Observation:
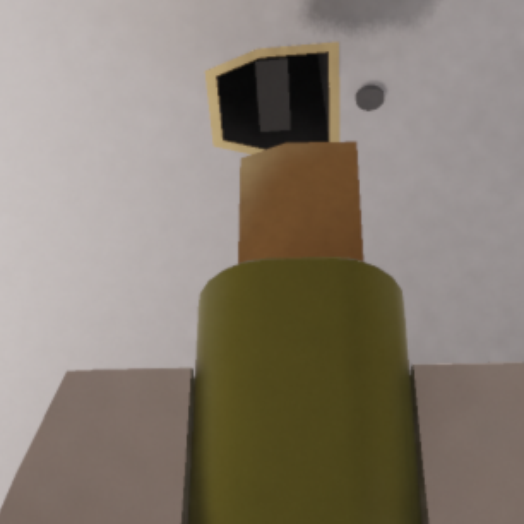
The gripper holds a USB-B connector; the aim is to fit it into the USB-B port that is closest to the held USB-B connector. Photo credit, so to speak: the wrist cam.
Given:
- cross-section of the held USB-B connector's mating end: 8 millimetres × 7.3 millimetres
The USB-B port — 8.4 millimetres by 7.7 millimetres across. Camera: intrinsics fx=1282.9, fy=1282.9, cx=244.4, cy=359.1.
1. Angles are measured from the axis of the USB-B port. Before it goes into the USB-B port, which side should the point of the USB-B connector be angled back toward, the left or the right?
It should be angled back toward the left.
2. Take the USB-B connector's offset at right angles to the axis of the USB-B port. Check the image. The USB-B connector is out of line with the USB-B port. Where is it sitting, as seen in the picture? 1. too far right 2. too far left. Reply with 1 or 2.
1
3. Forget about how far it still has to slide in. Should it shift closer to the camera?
No
